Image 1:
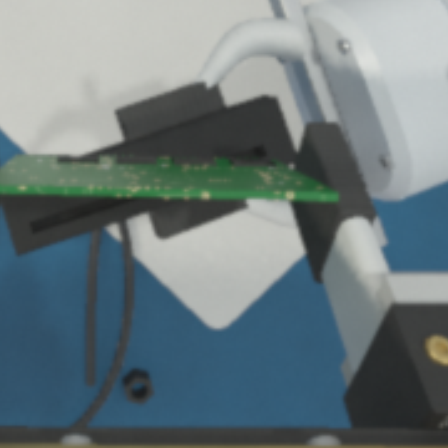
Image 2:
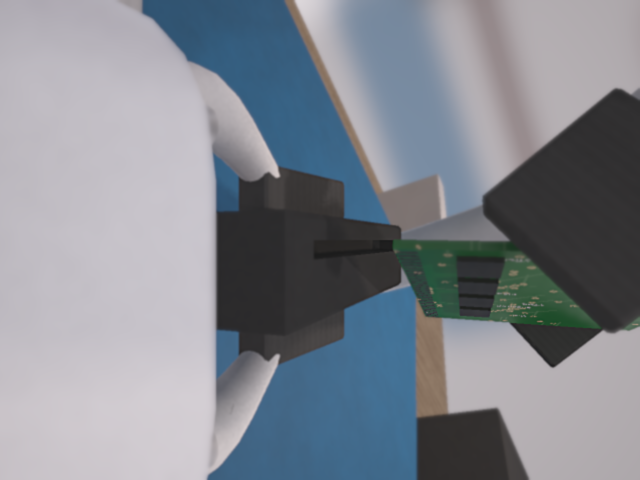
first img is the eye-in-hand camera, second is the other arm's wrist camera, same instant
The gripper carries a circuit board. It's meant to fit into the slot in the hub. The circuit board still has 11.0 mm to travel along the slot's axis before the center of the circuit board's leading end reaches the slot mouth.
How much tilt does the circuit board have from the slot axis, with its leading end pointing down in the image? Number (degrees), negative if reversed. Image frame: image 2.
-1
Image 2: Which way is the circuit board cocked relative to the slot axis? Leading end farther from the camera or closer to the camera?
closer
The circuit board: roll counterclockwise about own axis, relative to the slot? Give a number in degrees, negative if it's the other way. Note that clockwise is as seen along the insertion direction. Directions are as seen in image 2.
-19
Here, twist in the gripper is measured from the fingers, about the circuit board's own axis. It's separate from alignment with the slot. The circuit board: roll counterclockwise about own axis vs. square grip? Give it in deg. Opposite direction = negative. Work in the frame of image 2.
-1
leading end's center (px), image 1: (143, 159)
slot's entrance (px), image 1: (148, 189)
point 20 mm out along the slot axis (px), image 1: (158, 201)
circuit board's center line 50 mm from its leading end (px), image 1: (155, 190)
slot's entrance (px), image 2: (368, 246)
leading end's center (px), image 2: (413, 289)
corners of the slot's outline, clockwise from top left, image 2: (313, 240), (398, 240), (398, 250), (313, 259)
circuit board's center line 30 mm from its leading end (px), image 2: (558, 296)
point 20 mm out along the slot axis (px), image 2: (454, 247)
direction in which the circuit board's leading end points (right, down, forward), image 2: [-0.95, -0.02, 0.31]
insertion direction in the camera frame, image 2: [-0.93, 0.00, 0.37]
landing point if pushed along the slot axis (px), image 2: (367, 287)
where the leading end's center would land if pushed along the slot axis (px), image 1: (139, 154)
